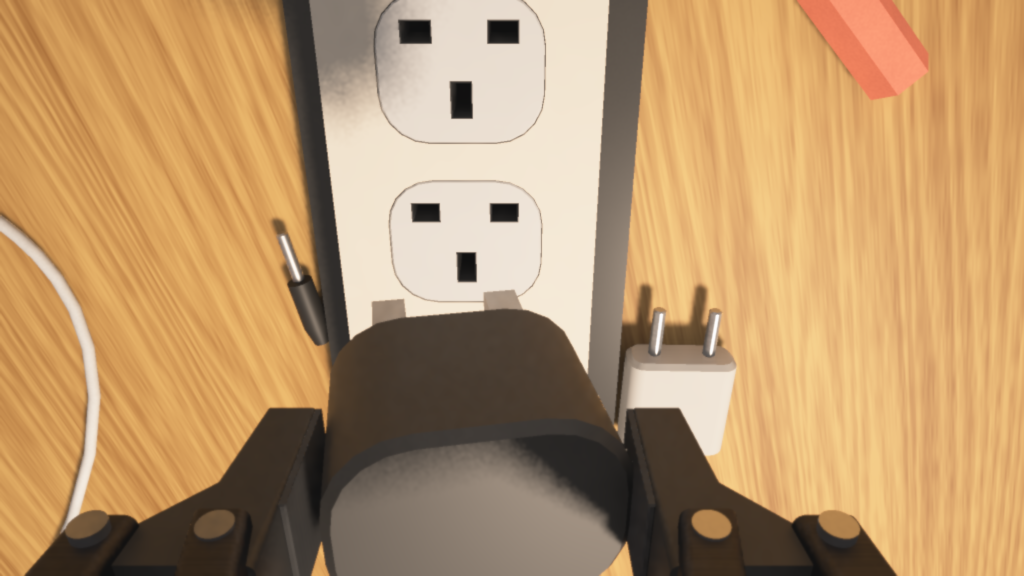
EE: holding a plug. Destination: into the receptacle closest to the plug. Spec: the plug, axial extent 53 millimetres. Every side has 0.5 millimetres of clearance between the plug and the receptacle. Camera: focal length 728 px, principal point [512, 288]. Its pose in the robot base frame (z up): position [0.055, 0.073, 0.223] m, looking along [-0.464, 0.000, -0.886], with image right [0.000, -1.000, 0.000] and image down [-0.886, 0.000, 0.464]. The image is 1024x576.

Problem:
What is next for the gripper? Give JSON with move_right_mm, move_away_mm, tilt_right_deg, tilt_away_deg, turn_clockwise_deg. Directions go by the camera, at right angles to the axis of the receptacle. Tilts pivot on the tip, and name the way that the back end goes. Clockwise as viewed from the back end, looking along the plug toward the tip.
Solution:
{"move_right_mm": 1.3, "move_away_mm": 5.9, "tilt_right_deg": -10, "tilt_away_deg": 4, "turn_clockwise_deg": 0}
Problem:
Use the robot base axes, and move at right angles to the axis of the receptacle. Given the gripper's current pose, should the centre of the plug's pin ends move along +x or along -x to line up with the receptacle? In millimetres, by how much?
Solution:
-x, 6.0 mm
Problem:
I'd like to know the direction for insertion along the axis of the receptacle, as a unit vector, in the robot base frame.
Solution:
[0.00, 0.00, -1.00]
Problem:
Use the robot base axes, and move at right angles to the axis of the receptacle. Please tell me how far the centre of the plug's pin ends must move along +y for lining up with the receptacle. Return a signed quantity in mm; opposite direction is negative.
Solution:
-0.3
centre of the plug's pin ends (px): [446, 344]
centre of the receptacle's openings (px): [466, 243]
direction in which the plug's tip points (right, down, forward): [-0.18, -0.43, 0.89]
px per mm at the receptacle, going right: 3.5
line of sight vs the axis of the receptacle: 24 degrees
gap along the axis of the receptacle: 63.7 mm
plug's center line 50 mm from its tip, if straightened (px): [418, 528]
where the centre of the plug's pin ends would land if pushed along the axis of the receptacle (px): [464, 224]
